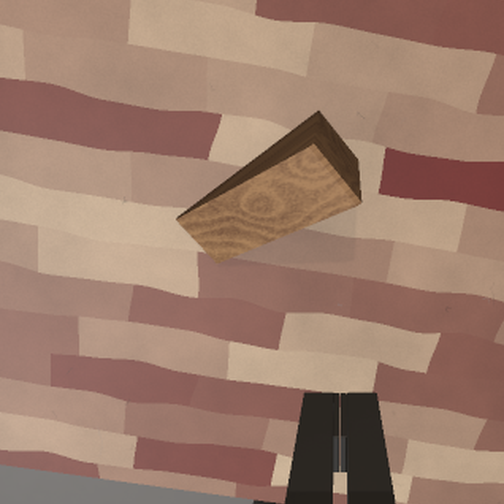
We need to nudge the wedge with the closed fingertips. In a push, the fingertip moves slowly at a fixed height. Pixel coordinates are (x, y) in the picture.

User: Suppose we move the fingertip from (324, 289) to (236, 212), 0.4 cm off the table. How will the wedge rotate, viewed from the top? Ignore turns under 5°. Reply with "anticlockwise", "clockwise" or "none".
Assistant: clockwise
